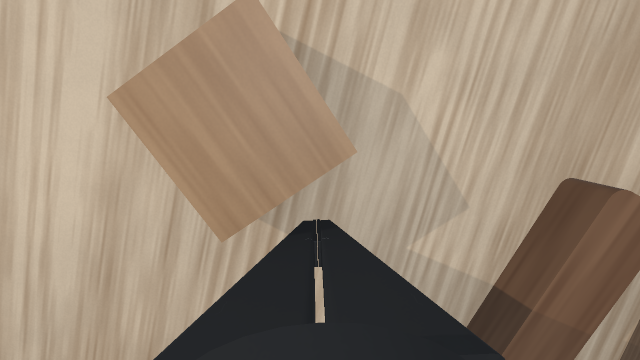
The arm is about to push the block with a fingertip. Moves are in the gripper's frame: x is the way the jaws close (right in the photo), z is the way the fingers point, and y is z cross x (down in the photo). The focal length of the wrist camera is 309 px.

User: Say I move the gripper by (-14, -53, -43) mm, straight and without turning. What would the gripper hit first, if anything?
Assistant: The block

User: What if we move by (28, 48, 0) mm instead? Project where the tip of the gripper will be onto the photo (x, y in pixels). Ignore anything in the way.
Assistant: (384, 325)

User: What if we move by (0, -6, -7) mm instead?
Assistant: (316, 225)
